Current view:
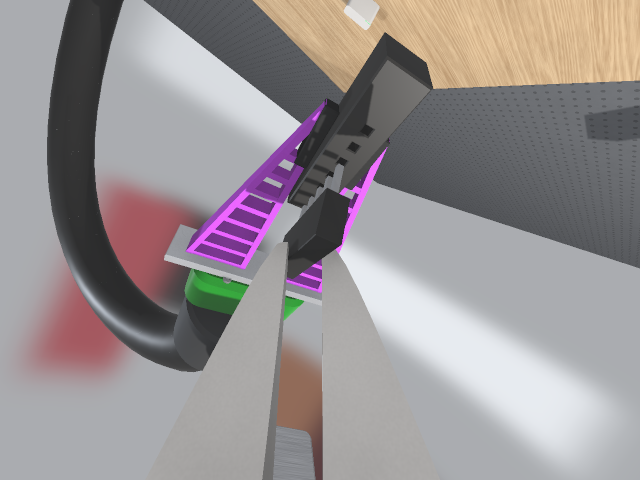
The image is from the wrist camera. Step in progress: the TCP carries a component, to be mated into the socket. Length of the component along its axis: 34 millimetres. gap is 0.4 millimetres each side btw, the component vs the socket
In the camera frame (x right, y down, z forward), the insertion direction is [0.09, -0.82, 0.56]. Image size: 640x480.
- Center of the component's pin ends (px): [320, 189]
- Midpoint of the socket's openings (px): [341, 162]
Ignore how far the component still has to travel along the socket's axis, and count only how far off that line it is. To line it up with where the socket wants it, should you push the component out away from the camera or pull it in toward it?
Pull in
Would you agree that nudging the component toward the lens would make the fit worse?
No
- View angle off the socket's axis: 40 degrees
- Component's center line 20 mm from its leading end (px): [310, 228]
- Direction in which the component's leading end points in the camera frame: [0.20, -0.85, 0.49]
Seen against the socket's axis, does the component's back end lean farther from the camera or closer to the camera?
Farther
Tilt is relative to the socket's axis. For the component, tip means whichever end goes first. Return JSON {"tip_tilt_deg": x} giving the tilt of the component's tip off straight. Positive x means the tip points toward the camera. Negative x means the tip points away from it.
{"tip_tilt_deg": 5}
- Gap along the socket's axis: 2 mm
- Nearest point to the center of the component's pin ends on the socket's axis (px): [341, 166]
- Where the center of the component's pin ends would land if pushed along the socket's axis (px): [321, 185]
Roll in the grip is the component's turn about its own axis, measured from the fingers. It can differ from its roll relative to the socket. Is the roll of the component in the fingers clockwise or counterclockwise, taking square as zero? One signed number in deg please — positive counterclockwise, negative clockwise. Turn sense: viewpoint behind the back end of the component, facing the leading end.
-27
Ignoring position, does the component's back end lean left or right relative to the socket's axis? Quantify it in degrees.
6 degrees left
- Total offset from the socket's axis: 15 mm
